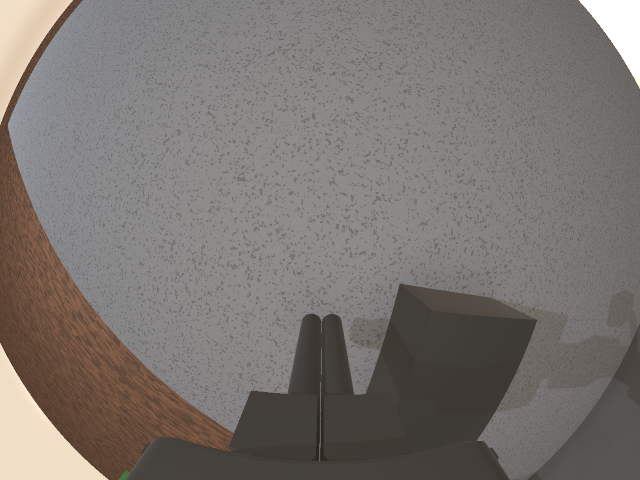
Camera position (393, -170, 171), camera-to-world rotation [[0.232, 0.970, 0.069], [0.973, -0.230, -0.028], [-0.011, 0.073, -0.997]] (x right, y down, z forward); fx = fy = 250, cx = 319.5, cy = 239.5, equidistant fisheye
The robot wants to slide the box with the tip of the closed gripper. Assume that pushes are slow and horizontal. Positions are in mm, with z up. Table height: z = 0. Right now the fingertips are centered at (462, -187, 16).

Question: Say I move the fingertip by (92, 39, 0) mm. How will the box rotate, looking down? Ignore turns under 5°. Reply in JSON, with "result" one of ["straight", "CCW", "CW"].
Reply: {"result": "CCW"}
